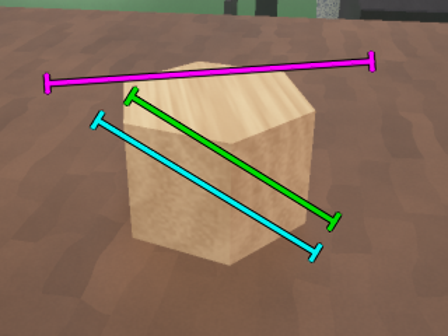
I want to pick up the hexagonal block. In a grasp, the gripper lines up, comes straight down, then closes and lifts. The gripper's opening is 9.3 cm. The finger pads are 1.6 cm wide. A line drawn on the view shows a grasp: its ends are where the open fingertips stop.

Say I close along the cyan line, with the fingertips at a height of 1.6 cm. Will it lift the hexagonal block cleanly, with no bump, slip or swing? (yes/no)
yes
